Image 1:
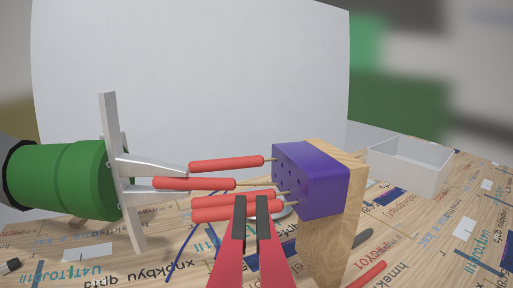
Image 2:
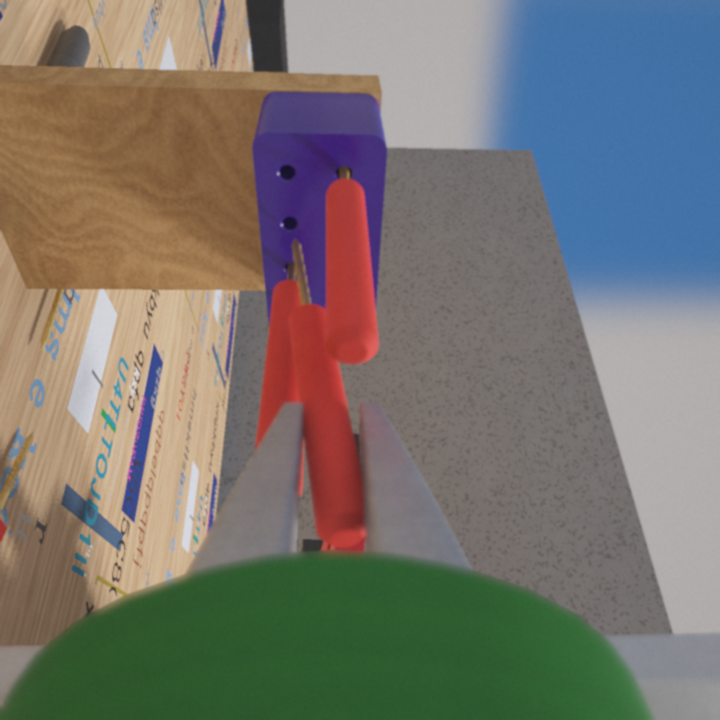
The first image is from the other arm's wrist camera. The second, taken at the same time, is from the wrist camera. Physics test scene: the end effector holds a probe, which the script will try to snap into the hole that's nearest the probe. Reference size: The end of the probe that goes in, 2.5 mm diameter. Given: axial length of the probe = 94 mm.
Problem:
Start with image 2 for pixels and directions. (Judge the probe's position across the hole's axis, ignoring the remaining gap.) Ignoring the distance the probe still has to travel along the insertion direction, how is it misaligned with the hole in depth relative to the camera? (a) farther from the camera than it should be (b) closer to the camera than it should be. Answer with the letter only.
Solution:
a

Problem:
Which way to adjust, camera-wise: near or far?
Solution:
Near.

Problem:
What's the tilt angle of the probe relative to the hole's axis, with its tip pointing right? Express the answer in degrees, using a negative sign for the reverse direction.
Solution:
-7

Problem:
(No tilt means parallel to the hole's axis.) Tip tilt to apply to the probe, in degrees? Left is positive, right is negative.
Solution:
-7°

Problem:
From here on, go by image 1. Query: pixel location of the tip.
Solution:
(280, 184)

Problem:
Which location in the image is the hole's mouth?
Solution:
(281, 183)

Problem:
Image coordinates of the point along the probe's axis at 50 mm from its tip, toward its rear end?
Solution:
(214, 184)

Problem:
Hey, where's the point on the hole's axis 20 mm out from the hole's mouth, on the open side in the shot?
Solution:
(256, 186)

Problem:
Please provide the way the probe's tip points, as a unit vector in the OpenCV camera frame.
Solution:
[0.97, 0.04, 0.26]

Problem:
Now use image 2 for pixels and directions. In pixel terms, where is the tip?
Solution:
(294, 238)

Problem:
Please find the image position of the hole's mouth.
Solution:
(289, 224)

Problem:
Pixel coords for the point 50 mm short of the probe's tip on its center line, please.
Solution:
(315, 359)

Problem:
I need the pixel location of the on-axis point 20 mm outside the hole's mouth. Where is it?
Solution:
(285, 264)

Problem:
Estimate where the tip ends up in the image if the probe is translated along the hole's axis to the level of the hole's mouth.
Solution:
(295, 234)

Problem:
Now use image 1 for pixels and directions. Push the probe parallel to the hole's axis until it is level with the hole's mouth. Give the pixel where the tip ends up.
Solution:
(283, 183)
